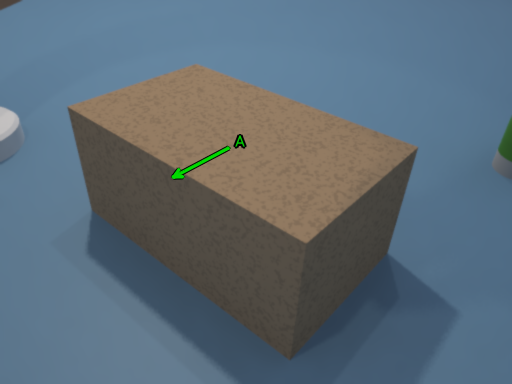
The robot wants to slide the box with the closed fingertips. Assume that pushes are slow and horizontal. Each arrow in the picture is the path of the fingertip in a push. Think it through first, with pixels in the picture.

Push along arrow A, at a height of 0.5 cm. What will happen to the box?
Center of mass: (233, 182)
Path: (228, 148) to (173, 176)
Looking along the push, its line passes 7.5 cm right of the center of mass.
Pushing on the right turns it counterclockwise.
Answer: It slides, and turns counterclockwise by about 25° (seen from above).
